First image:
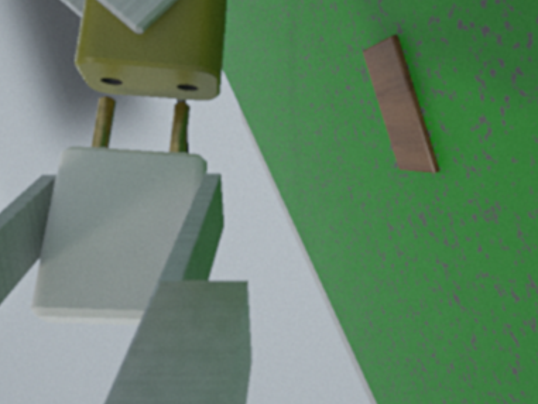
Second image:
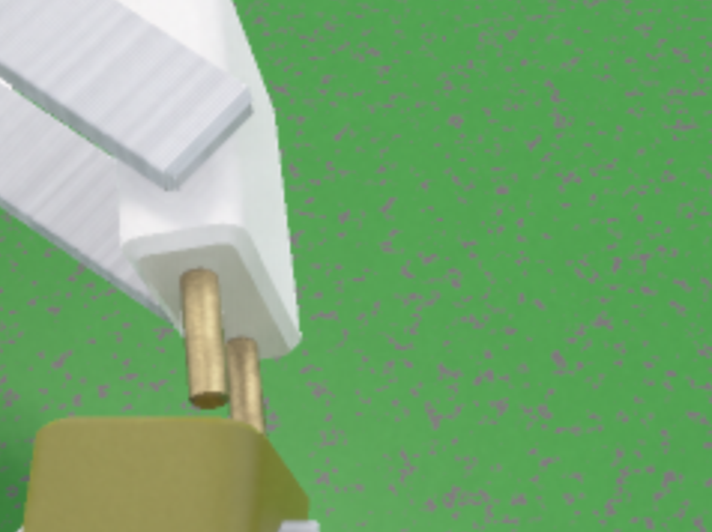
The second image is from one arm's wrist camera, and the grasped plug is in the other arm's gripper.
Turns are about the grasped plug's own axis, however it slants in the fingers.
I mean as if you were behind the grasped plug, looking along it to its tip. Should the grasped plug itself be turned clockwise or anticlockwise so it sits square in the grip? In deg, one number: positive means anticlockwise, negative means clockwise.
9.8

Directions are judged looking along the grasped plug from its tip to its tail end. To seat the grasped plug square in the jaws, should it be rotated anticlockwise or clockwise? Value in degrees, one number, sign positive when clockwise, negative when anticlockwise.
9.8

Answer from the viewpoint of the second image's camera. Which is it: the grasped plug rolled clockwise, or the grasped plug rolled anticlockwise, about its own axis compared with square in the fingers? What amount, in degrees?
9.8° anticlockwise

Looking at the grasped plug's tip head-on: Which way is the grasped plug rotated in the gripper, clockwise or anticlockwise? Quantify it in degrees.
9.8° anticlockwise
